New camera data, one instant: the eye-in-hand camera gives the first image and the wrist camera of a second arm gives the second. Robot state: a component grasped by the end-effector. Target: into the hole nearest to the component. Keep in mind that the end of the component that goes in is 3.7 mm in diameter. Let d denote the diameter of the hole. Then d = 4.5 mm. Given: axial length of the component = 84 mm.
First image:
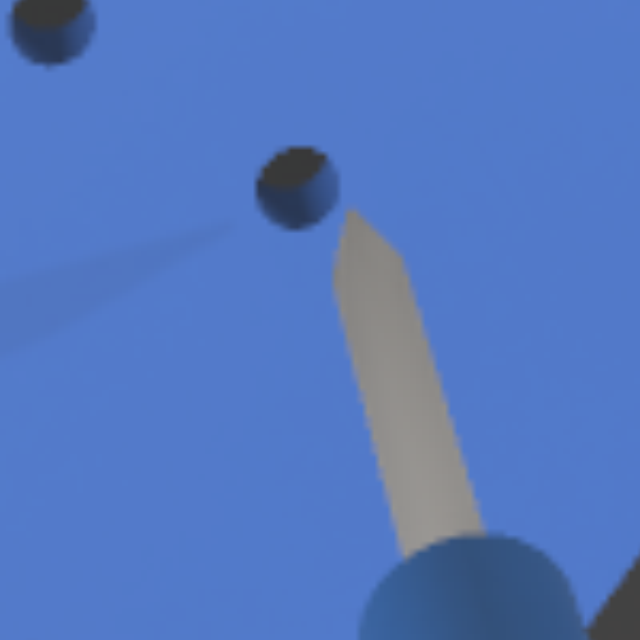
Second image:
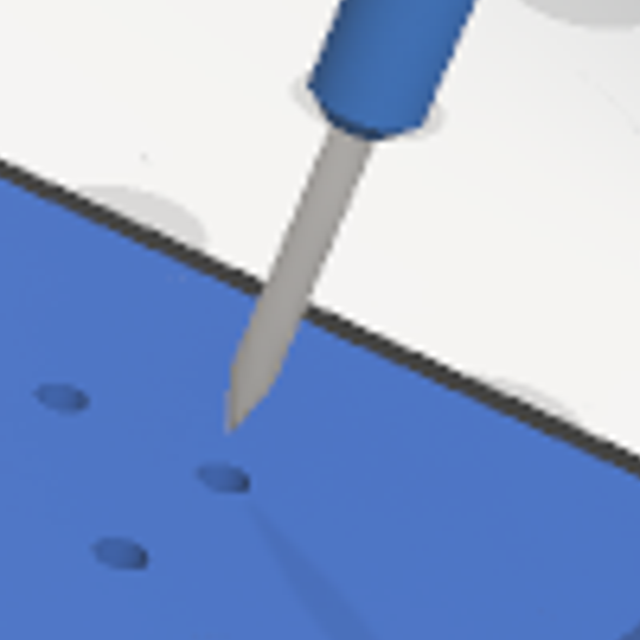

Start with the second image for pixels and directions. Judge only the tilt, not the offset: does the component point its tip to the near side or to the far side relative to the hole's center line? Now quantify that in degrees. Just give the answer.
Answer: 3 deg to the near side

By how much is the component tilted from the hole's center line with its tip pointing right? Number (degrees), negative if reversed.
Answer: -7

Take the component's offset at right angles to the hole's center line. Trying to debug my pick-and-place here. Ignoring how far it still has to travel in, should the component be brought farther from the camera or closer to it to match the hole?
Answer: Closer
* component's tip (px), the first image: (351, 212)
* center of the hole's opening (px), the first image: (297, 188)
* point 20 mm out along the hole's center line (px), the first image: (348, 374)
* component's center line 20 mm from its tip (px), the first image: (420, 460)
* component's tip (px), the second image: (229, 431)
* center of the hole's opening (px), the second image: (223, 478)
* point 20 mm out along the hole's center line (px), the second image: (276, 271)
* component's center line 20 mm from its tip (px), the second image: (314, 225)
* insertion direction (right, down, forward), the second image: [-0.09, 0.82, 0.56]
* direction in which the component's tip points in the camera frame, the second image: [-0.22, 0.82, 0.53]
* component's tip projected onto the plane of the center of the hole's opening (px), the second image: (221, 462)
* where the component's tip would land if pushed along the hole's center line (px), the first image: (343, 187)

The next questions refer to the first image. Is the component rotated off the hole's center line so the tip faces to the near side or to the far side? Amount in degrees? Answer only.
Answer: 8 deg to the near side

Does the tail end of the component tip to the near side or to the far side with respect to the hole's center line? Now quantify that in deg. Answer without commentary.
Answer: 8 deg to the far side
